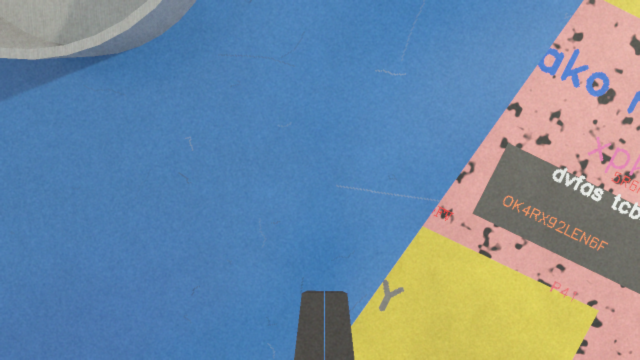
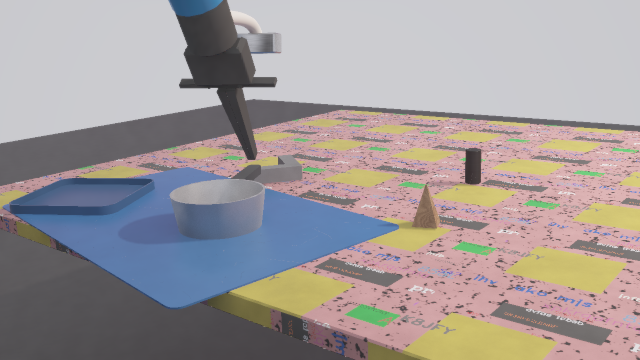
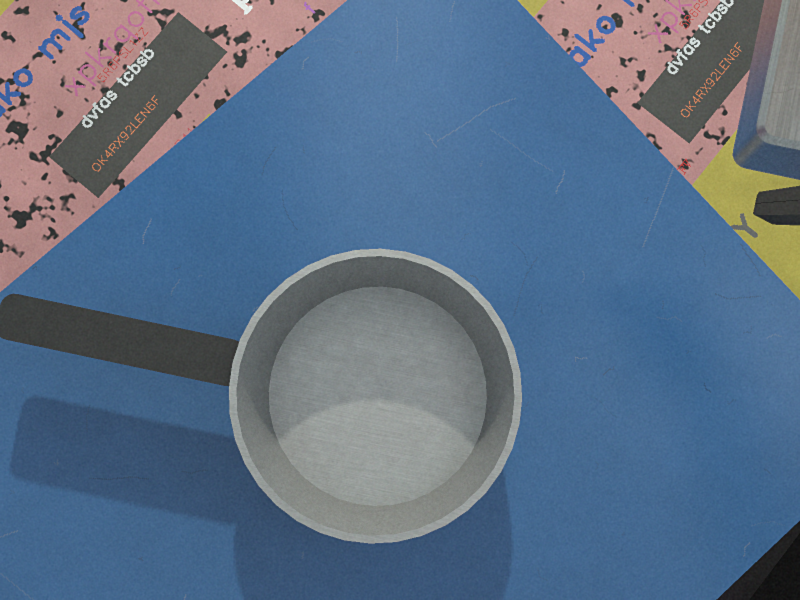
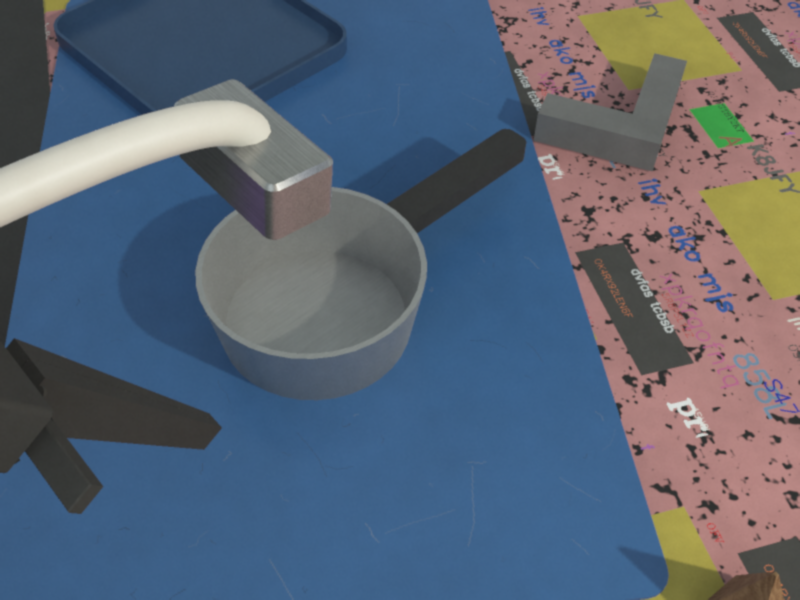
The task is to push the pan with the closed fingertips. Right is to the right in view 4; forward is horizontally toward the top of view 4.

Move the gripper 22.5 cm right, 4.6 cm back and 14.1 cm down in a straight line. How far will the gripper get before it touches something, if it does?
About 24.5 cm
